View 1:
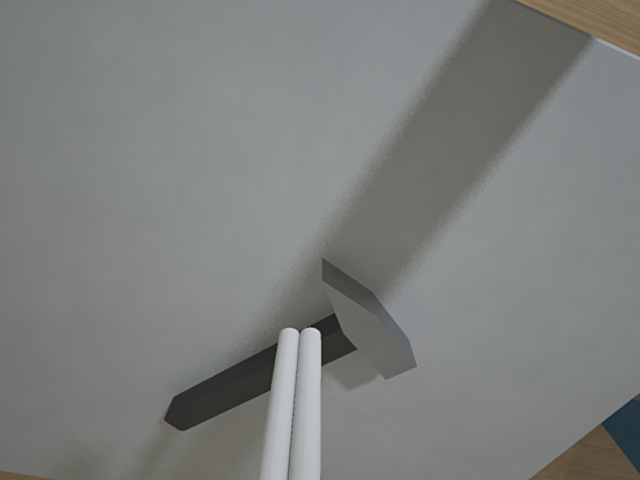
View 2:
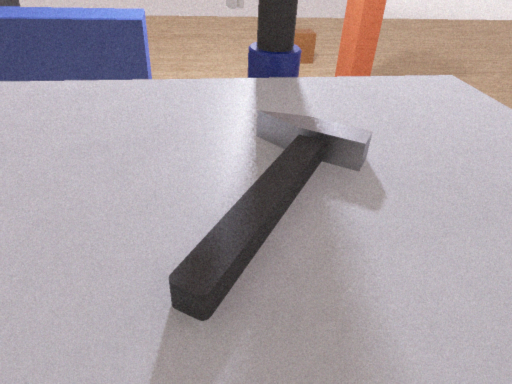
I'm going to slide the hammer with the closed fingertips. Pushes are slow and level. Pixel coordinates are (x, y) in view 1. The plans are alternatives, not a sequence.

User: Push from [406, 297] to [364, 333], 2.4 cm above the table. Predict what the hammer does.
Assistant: It slides along with almost no turn.

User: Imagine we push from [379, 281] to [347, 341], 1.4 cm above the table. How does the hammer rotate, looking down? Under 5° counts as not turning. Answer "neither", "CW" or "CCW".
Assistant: CCW

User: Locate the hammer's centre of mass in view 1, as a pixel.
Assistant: [356, 332]

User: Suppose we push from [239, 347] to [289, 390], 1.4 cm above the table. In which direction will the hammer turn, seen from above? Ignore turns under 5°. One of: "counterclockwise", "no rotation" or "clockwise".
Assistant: counterclockwise

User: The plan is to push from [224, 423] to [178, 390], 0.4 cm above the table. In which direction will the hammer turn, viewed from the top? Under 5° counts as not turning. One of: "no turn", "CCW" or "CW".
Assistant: CW

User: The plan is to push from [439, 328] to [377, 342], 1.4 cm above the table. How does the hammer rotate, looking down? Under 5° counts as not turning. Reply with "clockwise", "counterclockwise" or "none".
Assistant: clockwise
